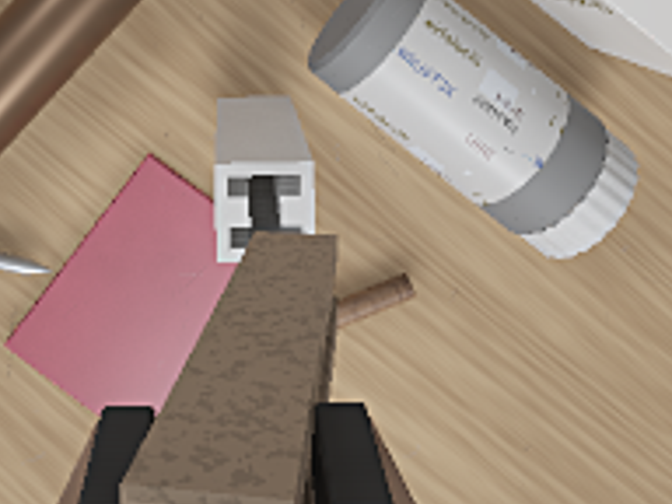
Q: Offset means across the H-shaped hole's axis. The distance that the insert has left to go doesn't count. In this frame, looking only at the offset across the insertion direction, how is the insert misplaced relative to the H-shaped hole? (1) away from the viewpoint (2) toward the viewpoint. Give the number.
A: 1

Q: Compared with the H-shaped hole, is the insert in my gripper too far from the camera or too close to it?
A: It's too far from the camera.

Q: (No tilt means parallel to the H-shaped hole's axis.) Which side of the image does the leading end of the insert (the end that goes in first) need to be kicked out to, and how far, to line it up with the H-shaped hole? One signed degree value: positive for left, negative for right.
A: 9°

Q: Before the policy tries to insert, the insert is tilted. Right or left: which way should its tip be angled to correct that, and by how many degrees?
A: Left, 9 degrees

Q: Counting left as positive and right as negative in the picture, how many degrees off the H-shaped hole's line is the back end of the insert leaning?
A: 9°

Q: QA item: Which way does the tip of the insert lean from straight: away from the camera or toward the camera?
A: The tip leans 8° away from the camera.

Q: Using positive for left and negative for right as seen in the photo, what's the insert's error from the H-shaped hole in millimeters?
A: -5.1 mm

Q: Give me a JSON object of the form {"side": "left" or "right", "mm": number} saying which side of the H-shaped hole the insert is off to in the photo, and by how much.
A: {"side": "right", "mm": 5.1}

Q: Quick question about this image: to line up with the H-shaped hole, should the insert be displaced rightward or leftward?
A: It should be displaced leftward.
